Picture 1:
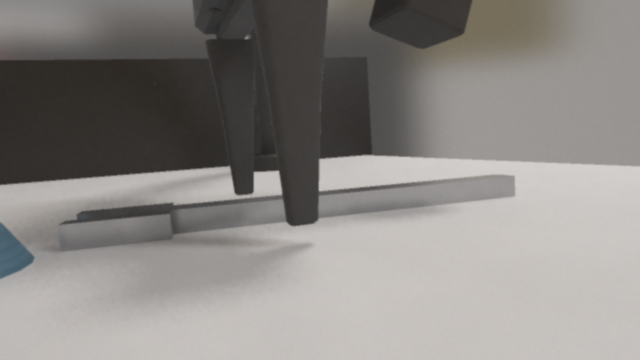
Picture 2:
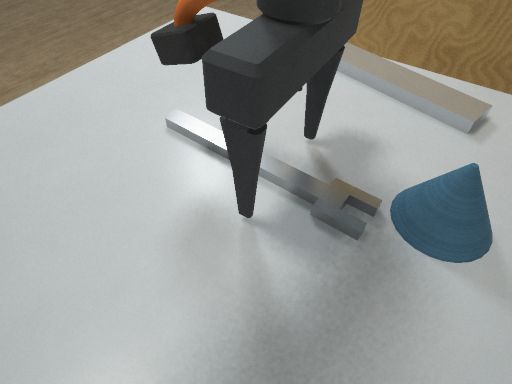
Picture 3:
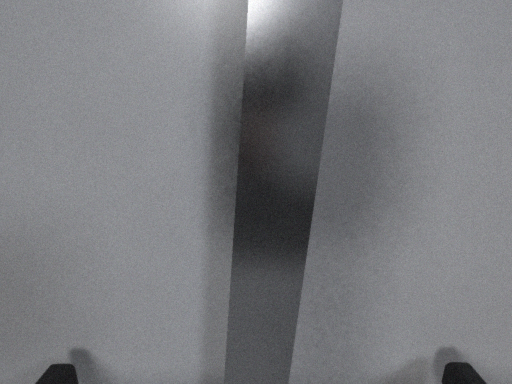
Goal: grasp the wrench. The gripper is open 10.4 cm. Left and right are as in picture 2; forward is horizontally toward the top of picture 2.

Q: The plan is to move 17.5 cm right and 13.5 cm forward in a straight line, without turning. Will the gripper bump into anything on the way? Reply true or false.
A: true
